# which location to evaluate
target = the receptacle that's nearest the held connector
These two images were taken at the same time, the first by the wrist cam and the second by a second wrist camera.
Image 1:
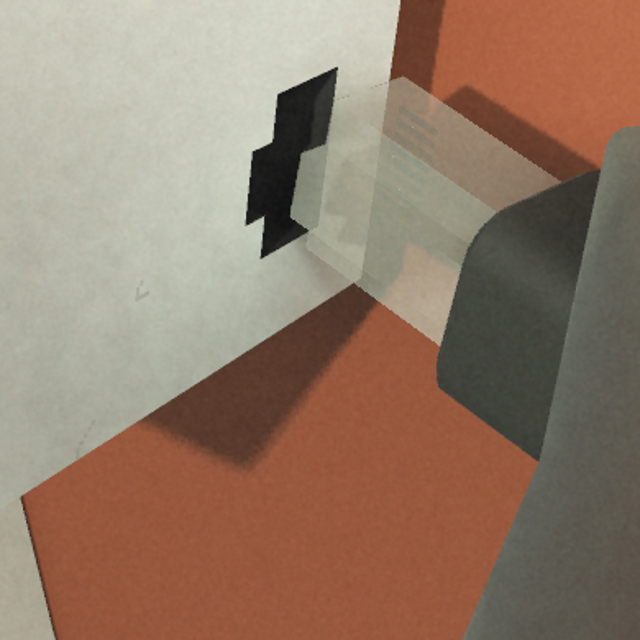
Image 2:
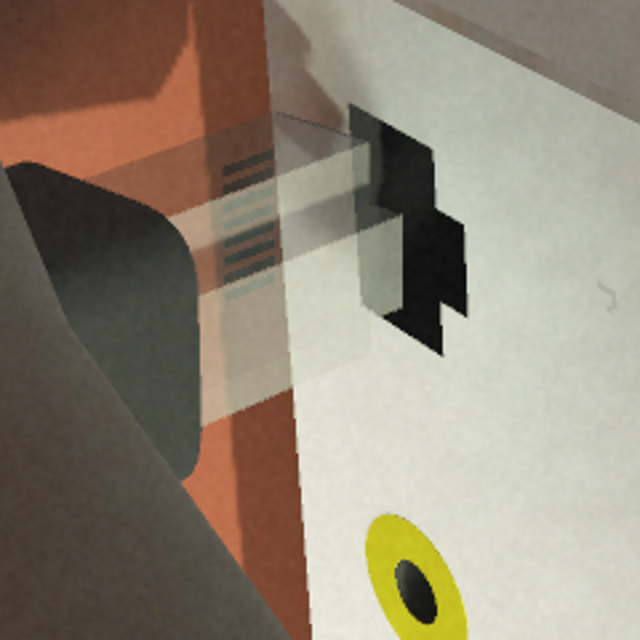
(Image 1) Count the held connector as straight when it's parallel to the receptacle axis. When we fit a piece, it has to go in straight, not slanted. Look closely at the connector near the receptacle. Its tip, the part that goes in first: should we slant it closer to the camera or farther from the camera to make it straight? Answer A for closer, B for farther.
A
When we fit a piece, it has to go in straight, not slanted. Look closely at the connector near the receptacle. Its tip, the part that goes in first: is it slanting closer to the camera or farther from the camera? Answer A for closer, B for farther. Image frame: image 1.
B
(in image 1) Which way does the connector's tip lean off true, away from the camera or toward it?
Away
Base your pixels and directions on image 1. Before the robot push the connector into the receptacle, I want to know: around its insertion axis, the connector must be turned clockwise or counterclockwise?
Clockwise
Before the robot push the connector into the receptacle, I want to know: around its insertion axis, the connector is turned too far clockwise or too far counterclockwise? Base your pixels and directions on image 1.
Too far counterclockwise
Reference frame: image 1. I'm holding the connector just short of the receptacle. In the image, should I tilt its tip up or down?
Down
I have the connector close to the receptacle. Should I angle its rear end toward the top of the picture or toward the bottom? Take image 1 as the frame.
Top
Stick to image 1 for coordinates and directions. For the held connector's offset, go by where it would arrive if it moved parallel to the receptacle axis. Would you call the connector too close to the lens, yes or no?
No
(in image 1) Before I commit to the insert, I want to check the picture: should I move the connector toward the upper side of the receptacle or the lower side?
Move it toward the lower side in the picture.
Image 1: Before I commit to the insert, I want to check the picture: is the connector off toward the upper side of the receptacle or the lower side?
It's off toward the upper side in the picture.
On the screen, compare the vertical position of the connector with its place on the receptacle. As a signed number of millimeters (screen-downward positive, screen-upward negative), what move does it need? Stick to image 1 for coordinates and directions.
+1 mm
